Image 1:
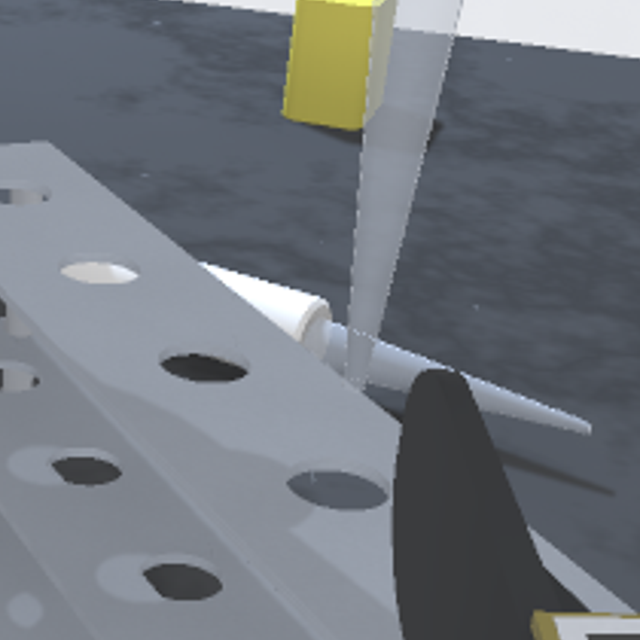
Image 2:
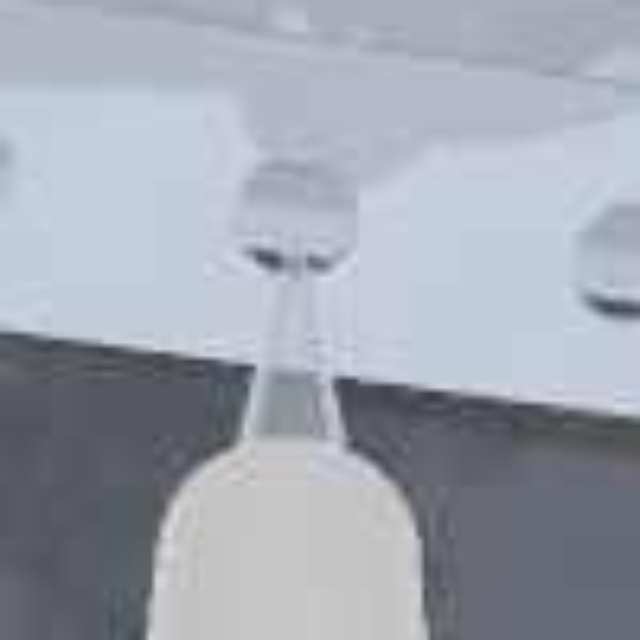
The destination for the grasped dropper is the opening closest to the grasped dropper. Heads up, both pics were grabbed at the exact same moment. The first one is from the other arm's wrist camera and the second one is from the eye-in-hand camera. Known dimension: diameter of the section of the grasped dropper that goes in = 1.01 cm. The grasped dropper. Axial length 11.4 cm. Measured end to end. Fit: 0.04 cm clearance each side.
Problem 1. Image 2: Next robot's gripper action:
It's lined up and straight, so slide it straight in.
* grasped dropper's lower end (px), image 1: (353, 388)
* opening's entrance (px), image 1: (338, 483)
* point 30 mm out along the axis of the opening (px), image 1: (382, 205)
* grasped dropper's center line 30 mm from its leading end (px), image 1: (402, 91)
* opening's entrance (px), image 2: (296, 216)
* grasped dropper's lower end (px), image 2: (295, 259)
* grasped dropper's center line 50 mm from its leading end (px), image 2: (289, 524)
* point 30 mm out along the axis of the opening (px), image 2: (294, 346)
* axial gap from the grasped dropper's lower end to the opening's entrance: 10.9 mm
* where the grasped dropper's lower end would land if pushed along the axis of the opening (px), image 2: (296, 215)
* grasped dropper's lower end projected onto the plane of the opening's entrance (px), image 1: (338, 483)
